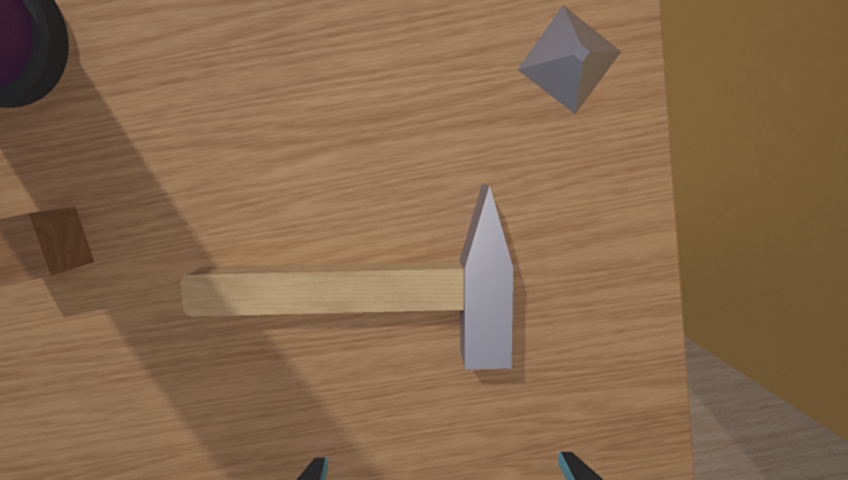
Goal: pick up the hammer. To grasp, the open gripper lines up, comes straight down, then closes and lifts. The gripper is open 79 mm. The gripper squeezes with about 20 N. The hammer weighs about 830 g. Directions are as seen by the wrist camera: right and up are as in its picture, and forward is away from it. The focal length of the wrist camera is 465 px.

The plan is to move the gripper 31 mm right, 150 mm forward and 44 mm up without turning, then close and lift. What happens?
It's held firmly, and lifts cleanly.

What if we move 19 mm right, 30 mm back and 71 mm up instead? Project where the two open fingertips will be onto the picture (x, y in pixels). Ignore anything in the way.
(372, 258) and (655, 254)

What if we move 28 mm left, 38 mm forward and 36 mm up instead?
(280, 334) and (466, 331)

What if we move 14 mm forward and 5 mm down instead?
(335, 458) and (547, 452)

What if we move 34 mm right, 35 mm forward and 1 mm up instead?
(426, 421) and (615, 417)

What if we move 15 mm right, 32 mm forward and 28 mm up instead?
(381, 357) and (572, 353)

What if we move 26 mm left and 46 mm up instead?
(251, 327) and (482, 323)

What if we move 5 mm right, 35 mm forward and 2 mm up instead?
(357, 418) and (545, 414)
